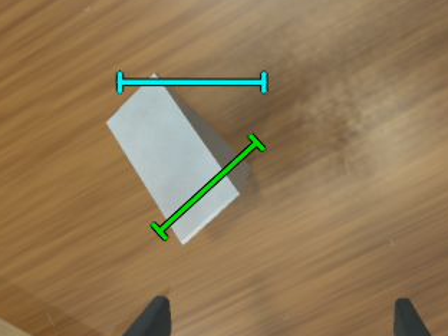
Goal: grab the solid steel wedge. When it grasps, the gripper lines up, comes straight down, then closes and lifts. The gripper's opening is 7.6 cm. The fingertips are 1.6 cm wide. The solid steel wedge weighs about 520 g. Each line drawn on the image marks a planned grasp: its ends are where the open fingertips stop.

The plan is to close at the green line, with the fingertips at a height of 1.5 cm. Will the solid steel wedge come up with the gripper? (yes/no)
yes
